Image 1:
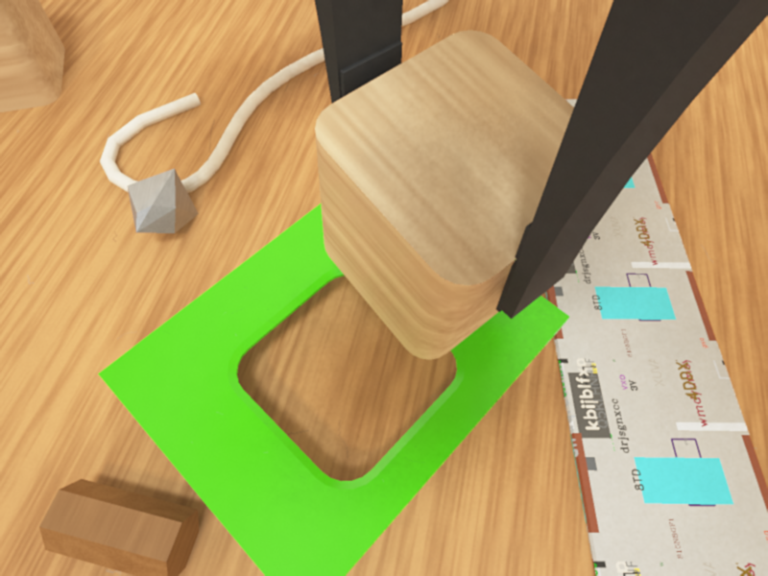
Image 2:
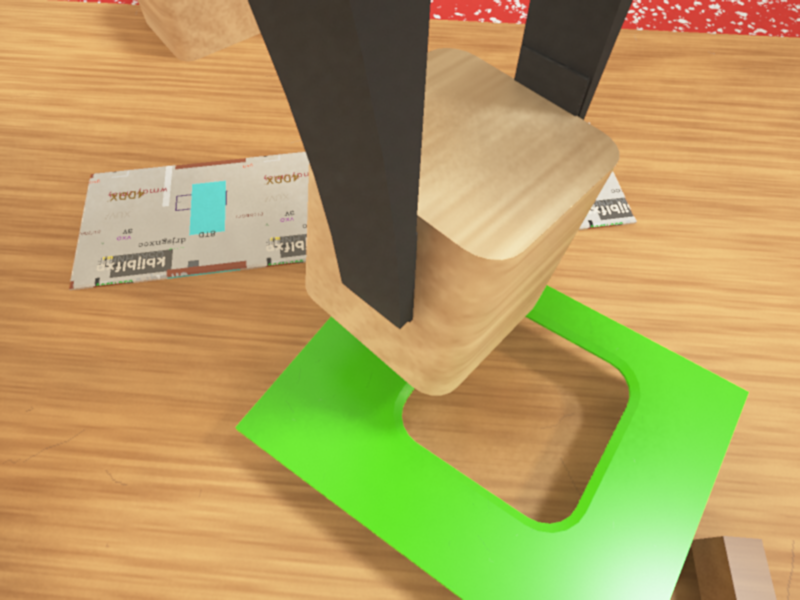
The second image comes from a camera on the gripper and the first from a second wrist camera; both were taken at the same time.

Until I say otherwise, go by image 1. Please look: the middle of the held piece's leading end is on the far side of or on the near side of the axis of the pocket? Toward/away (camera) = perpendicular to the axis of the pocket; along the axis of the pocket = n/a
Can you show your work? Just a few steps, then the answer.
Image 1: leading end at (433, 252), pocket at (347, 364)
Image 2: leading end at (424, 287), pocket at (518, 399)
Let g be the gap along the axis, d the offset away from image 1's camera, and s the offset to the right in image 1
s ≈ 20.7 mm
In image 1 it looks 23.8 mm out along the axis: 0.4 g + 0.9 d - 0.17 s = 23.8
In image 2 it looks 12.9 mm out along the axis: 0.41 g - 0.54 d + 0.73 s = 12.9
Solving: g = 21.8 mm, d = 20.7 mm
Answer: Far side
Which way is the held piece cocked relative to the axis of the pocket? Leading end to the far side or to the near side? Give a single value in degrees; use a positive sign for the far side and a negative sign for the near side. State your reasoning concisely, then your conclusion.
Leading end at (433, 252)
30 mm back along its center line: (456, 184)
If it were straight, that would be at (446, 165)
The difference has a component of 17.1 px to the near side
At about 3.83 px/mm, that's 17.1 / 3.83 = 4.5 mm
Its upper end leans asin(4.5 / 30) = 9° that way, so its leading end points to the far side
Answer: 9
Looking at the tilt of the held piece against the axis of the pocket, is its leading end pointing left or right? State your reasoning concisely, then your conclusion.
Leading end at (433, 252)
30 mm back along its center line: (456, 184)
If it were straight, that would be at (446, 165)
The difference has a component of 9.2 px right
At about 5.15 px/mm, that's 9.2 / 5.15 = 1.8 mm
Its upper end leans asin(1.8 / 30) = 3° that way, so its leading end points left
Answer: Left
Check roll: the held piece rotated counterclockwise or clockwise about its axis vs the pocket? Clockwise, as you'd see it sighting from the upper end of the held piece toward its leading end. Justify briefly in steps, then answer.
Across its leading end, its midline runs from (380, 194) to (492, 317)
Matched to the pocket, that would run from (372, 200) to (499, 309)
So it's rolled about 7° clockwise
Answer: Clockwise
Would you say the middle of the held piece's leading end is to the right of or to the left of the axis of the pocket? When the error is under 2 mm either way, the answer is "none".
Right
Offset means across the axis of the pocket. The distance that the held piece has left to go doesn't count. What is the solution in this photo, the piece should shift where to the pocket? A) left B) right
A
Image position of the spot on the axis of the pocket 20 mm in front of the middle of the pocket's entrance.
(342, 329)
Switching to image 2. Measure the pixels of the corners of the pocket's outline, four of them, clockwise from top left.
(483, 289), (642, 377), (561, 538), (388, 422)
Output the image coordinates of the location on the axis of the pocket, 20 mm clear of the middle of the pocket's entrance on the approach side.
(535, 363)
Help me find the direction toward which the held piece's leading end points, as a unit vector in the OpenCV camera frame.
[-0.14, 0.60, 0.79]
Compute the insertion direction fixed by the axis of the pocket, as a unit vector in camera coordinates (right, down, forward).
[0.00, 0.54, 0.84]
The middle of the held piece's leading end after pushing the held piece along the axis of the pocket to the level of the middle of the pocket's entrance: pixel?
(421, 332)
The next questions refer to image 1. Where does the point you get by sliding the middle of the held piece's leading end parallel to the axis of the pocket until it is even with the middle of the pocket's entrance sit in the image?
(427, 297)
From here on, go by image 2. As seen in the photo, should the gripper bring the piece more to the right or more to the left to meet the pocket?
It should bring it more to the right.
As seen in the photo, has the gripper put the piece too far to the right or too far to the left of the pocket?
It has put it too far to the left.
